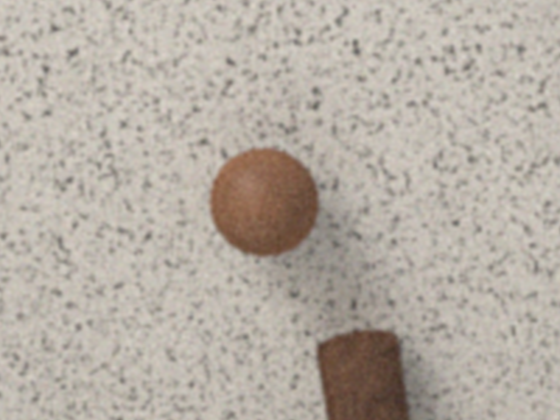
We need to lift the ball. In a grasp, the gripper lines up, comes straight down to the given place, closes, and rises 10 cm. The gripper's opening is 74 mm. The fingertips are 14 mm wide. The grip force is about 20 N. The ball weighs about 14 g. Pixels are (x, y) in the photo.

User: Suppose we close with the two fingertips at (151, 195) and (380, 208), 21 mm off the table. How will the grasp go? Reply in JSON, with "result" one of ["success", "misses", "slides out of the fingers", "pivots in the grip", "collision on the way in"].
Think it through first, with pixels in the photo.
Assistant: Way in: clear.
The fingers overlap it by 15 mm from their tips.
Width at the pads: 34 mm
Once gripped, the pads press on it about 10° from head-on.
Weight: about 14 g
Center of mass: (265, 202), 1 mm horizontally from the middle of where it's gripped
The pads can hold that.
Answer: {"result": "success"}
